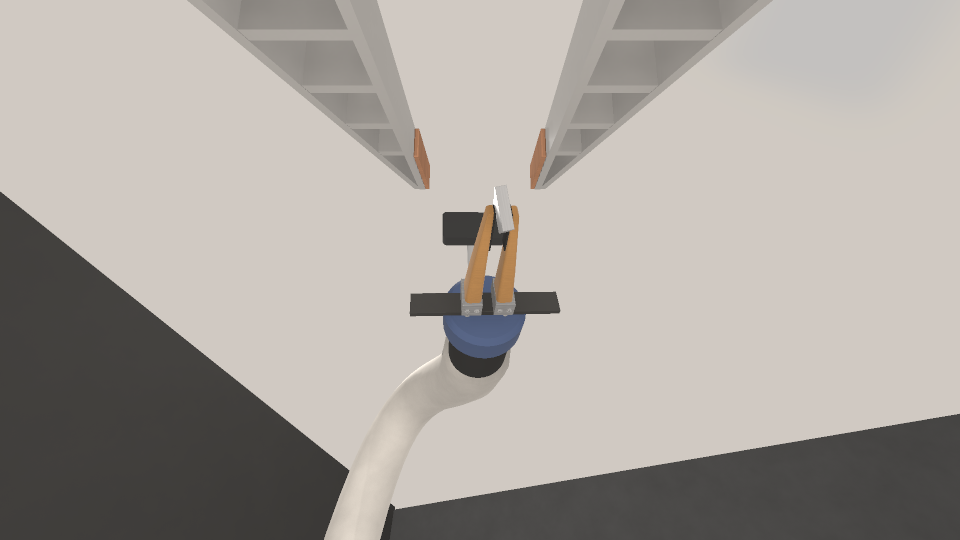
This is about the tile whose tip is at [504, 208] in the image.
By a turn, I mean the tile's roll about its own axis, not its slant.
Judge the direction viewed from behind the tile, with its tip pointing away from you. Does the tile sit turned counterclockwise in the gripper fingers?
no
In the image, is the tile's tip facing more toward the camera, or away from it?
toward
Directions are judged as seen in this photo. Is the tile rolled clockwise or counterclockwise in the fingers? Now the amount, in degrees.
counterclockwise, 11.0 deg
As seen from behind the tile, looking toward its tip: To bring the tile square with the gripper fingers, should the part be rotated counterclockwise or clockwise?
counterclockwise
